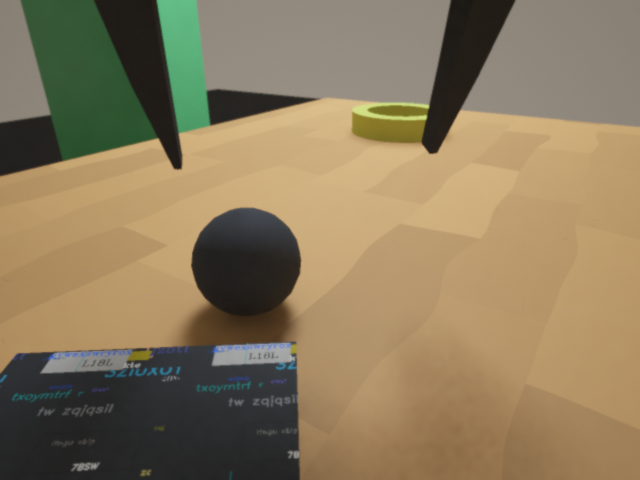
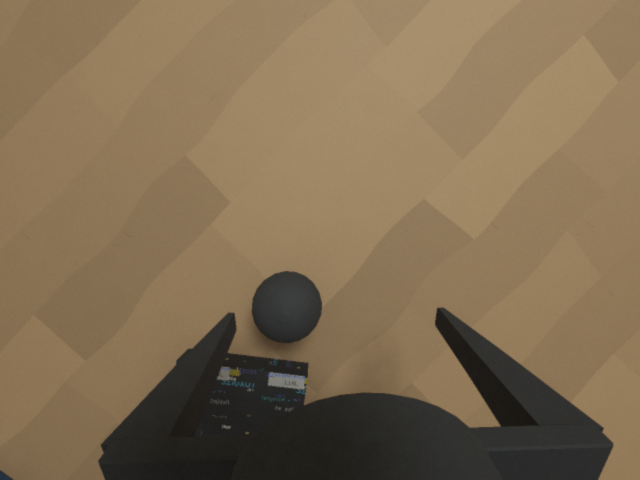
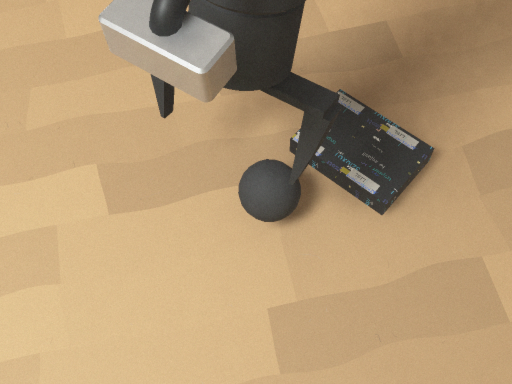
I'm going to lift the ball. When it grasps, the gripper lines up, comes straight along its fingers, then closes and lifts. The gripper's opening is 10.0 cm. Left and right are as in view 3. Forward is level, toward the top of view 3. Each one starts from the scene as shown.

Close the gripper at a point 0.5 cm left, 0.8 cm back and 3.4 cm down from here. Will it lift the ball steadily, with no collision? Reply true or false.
false

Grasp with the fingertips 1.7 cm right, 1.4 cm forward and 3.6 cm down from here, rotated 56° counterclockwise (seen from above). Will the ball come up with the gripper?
No.

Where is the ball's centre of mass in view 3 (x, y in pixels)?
[269, 190]

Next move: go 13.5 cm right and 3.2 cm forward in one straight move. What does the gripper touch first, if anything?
Nothing

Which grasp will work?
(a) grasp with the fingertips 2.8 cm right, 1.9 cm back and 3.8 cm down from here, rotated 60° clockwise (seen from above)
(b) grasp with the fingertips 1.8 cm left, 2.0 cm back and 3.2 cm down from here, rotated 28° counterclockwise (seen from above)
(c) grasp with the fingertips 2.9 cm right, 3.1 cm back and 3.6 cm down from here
(a)

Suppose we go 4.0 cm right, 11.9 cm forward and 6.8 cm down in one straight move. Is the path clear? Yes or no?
No

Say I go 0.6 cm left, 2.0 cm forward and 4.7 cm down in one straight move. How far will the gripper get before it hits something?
About 2.6 cm

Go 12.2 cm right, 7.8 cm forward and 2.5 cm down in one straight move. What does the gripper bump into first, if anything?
Nothing

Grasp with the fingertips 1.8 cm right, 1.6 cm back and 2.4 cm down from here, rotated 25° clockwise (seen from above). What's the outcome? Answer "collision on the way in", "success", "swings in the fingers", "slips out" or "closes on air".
slips out

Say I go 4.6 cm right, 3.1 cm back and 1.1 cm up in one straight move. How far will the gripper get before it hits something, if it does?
All the way
